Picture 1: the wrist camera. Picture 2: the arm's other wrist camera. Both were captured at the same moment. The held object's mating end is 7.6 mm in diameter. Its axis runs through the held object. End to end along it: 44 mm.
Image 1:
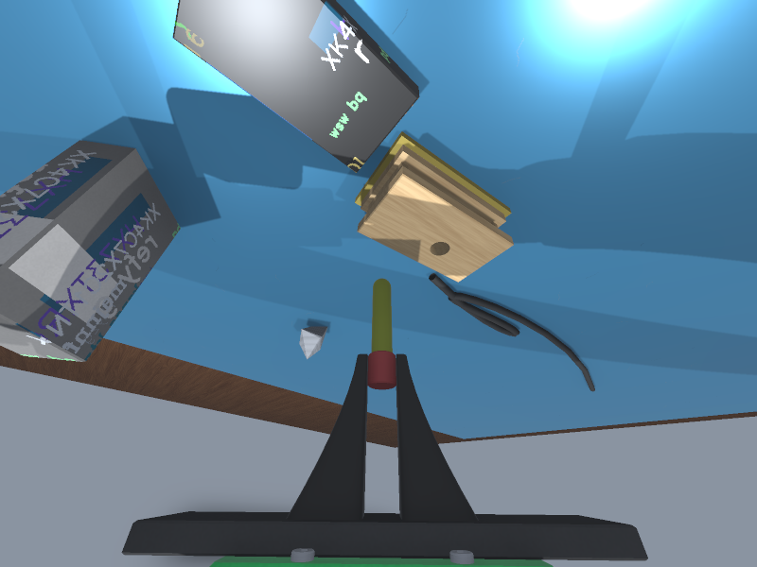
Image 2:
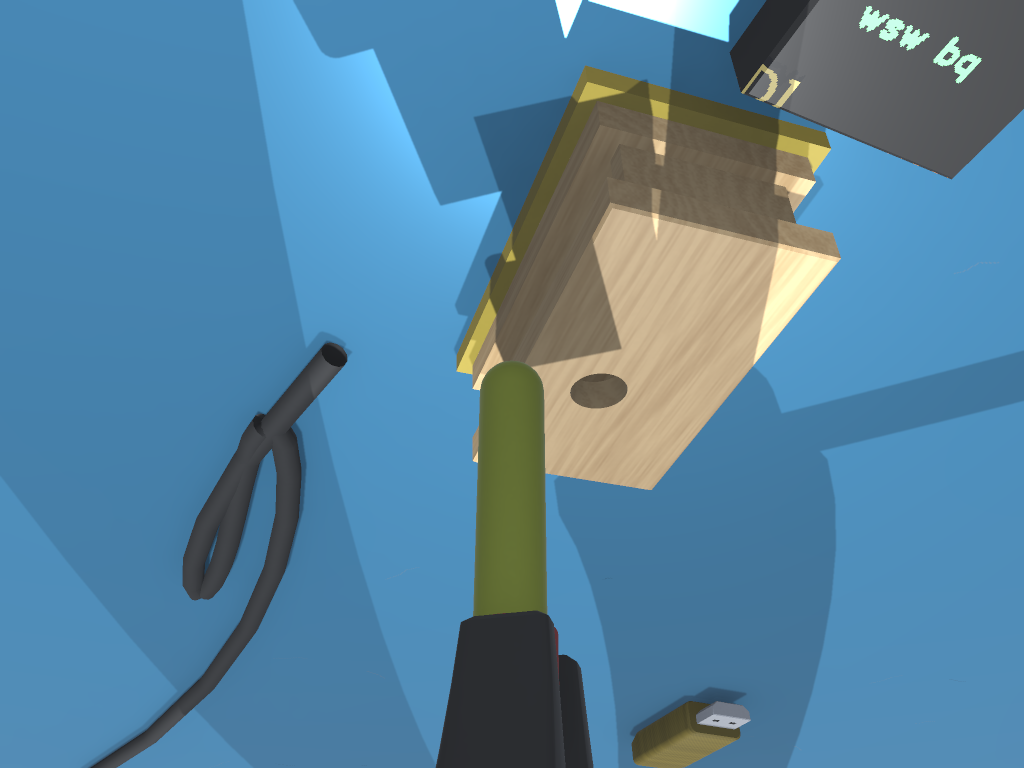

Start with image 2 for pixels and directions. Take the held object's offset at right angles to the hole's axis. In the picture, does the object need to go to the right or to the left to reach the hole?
It needs to go to the right.
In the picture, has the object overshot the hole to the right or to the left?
It has overshot to the left.
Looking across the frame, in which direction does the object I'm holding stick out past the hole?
To the left.
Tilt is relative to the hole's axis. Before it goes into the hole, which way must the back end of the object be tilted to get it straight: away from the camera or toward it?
The back end must be tilted 3.3° toward the camera.
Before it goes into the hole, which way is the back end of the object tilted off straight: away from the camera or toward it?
The back end is tilted 3.3° away from the camera.
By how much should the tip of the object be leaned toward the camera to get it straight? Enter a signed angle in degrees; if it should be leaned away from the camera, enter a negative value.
-3.3°
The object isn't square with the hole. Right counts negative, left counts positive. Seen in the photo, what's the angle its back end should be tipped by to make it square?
-2.2°
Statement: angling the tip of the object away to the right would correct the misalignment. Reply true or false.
false
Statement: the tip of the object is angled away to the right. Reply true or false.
true
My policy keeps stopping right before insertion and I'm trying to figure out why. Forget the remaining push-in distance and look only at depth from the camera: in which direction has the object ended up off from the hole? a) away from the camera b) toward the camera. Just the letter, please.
b
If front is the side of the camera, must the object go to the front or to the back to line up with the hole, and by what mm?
To the back, 22 mm.
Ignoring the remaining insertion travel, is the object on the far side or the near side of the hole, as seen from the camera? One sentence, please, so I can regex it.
It is on the near side.
